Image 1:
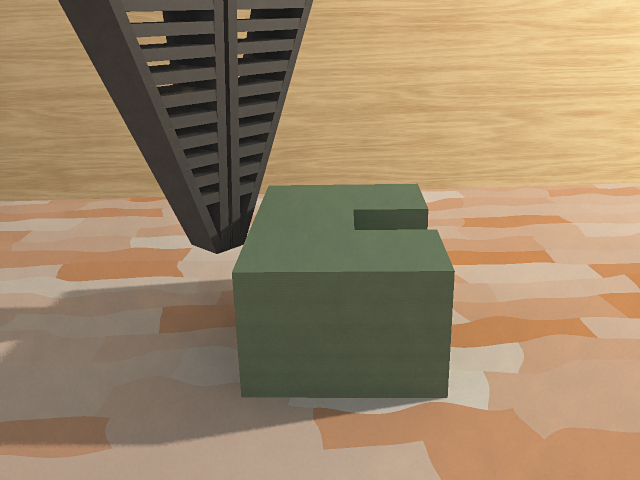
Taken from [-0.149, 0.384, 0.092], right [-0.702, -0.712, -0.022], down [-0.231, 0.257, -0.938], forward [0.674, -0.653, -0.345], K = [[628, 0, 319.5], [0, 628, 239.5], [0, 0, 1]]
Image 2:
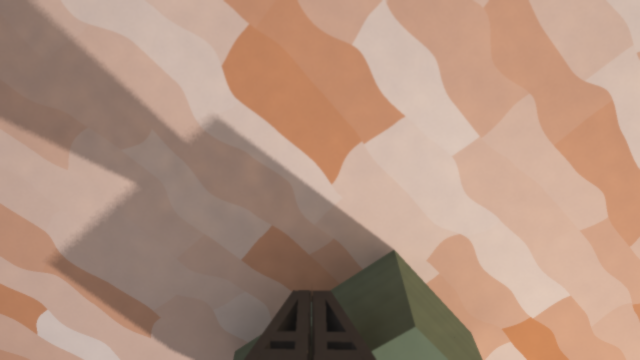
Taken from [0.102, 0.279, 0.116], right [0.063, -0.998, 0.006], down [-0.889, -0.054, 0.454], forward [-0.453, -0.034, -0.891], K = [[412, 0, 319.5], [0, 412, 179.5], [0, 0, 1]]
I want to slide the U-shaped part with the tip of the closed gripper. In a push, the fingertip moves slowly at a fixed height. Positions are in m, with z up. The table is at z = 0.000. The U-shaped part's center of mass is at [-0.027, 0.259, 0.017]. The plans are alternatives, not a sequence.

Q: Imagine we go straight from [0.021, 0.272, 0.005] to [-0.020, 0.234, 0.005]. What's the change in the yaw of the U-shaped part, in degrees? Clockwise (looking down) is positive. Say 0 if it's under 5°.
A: 50

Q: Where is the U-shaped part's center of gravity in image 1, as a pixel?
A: [337, 274]

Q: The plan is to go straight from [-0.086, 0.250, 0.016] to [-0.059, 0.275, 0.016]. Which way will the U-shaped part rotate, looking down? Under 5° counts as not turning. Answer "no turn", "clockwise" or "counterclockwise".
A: clockwise

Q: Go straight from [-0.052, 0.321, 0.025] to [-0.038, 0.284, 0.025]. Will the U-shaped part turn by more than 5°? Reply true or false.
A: false

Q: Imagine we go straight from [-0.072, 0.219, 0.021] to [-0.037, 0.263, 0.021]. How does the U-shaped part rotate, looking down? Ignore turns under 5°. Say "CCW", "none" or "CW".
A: CW

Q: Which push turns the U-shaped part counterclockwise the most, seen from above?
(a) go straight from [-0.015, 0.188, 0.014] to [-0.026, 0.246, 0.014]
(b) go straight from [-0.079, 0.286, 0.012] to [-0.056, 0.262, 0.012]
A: (b)

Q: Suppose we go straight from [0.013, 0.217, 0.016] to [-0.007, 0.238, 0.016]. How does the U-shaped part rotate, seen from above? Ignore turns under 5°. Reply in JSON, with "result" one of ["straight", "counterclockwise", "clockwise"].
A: {"result": "straight"}

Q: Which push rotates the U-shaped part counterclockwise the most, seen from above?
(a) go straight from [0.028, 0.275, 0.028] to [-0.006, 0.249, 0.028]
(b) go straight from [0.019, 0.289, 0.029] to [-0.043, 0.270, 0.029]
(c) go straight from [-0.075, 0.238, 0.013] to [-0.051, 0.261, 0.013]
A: (b)
